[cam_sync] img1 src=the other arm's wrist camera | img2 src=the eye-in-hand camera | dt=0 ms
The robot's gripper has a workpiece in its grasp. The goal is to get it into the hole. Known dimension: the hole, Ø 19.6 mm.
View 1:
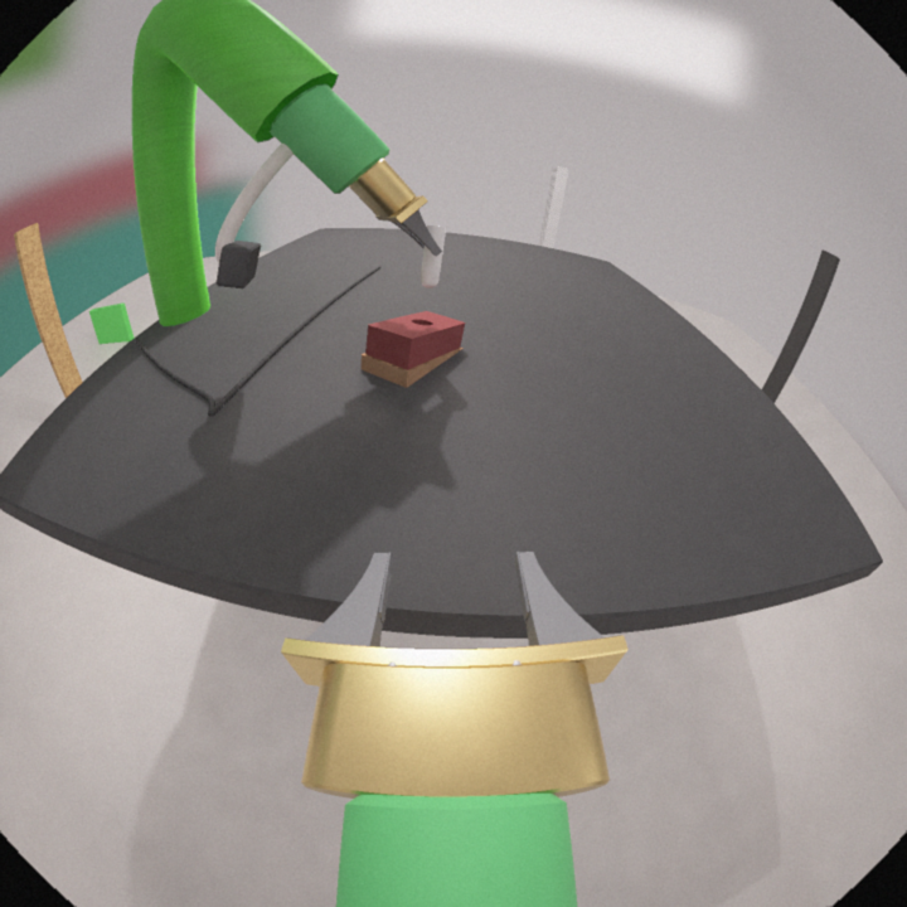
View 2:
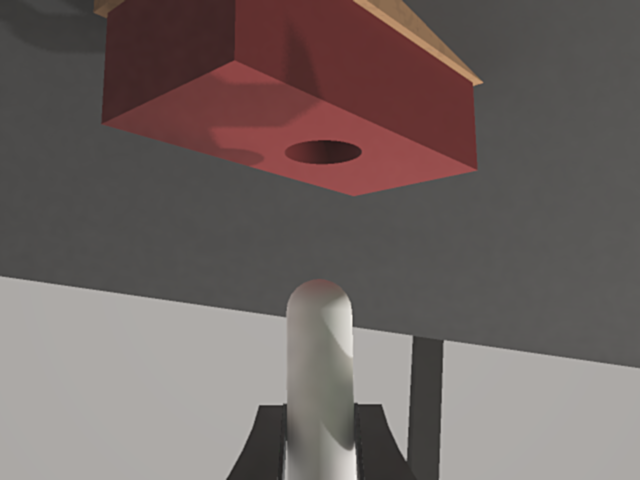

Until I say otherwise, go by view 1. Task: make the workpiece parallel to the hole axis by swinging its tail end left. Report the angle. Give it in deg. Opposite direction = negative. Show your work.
Tip at (428, 287)
50 mm back along its center line: (436, 230)
If it were straight, that would be at (438, 231)
The difference has a component of 2.4 px left
At about 1.23 px/mm, that's 2.4 / 1.23 = 2.0 mm
Its tail end leans asin(2.0 / 50) = 2° that way, so its tip points right
So: -2
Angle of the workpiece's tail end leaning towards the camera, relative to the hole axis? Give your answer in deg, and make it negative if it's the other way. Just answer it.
0
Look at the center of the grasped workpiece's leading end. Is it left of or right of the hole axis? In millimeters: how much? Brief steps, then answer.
Tip at (428, 287), hole at (422, 322)
Gap along the axis ≈ 32.1 mm
Pushed straight in, it lands at (422, 322)
Its miss has a component of 0.5 px right
Scale that way ≈ 1.14 px/mm
Offset = 0.5 / 1.14 = 0.4 mm
So: right, 0.4 mm
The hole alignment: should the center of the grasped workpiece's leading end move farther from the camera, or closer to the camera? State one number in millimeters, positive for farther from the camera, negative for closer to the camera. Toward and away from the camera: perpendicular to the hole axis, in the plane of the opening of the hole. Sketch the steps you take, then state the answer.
View 1: tip at (428, 287), hole at (422, 322)
View 2: tip at (318, 280), hole at (323, 153)
Let g be the gap along the axis, d the offset away from view 1's camera, and s the offset to the right in view 1
s ≈ 0.5 mm
In view 1 it looks 30.7 mm out along the axis: 0.97 g + 0.26 d = 30.7
In view 2 it looks -1.4 mm across the axis (right is positive): 0.95 d - 0.31 s = -1.4
Solving: g = 32.0 mm, d = -1.3 mm
So: +1.3
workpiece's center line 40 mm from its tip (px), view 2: (321, 453)
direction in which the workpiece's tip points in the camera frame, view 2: [-0.01, -0.98, 0.20]
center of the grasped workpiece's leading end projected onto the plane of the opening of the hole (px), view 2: (317, 153)
